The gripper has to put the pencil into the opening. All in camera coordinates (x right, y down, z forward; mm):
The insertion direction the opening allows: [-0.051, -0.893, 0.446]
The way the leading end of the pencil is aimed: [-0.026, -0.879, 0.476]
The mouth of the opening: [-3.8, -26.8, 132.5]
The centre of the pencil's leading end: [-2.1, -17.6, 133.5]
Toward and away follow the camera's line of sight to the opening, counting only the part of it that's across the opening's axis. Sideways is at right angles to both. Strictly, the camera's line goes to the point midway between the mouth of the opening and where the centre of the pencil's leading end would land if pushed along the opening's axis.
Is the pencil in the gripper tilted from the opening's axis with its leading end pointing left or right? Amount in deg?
1 degree right
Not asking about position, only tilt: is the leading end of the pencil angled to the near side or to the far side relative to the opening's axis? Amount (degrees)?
2 degrees to the far side
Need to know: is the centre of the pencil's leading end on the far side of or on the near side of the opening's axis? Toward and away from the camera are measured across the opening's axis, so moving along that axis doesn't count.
Far side
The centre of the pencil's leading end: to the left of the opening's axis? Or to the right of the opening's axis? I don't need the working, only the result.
Right
